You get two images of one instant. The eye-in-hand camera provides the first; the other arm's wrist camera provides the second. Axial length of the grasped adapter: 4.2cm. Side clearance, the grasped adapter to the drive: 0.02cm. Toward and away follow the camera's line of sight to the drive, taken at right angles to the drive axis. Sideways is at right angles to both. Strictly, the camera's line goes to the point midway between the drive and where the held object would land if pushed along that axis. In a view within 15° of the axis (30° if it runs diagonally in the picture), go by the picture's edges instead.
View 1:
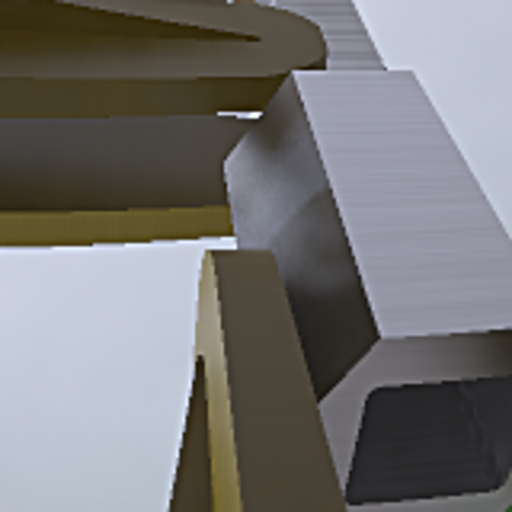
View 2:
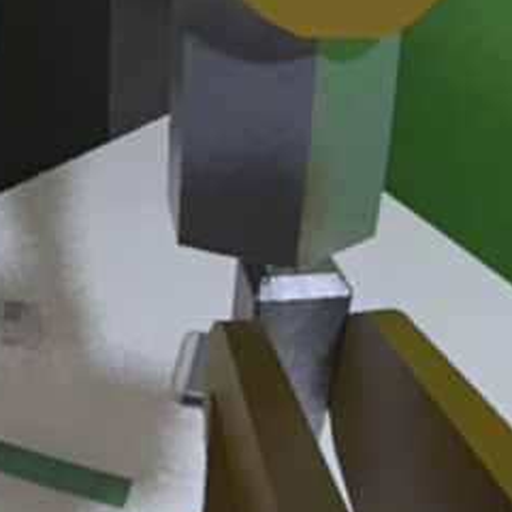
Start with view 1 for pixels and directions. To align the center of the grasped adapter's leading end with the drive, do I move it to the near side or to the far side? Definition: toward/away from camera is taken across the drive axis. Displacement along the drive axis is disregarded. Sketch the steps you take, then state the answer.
View 1: leading end at (340, 161), drive at (356, 167)
View 2: leading end at (266, 218), drive at (295, 257)
Let g be the gap along the axis, d the offset away from view 1's camera, and s the offset to the right in view 1
s ≈ -1.4 mm
In view 1 it looks -1.2 mm out along the axis: 0.55 g + 0.84 d + 0.01 s = -1.2
In view 2 it looks 4.1 mm out along the axis: 0.88 g + 0.32 d + 0.36 s = 4.1
Solving: g = 7.5 mm, d = -6.3 mm
Final answer: far side
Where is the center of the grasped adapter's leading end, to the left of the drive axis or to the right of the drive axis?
left
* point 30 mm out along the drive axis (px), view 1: (412, 330)
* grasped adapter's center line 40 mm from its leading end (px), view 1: (434, 424)
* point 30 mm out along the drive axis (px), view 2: (318, 20)
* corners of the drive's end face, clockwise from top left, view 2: (247, 240), (322, 237), (346, 276), (263, 281)
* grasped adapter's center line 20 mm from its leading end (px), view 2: (279, 46)
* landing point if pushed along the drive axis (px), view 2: (260, 275)
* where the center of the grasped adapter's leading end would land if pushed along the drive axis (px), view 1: (329, 128)
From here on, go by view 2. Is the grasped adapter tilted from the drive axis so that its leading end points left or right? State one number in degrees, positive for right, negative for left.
0
